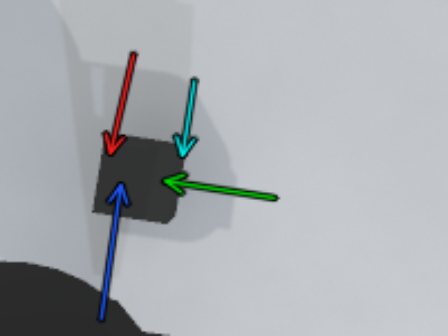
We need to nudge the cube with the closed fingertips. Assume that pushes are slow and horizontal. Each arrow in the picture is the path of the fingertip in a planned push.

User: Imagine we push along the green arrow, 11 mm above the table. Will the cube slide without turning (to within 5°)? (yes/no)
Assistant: yes
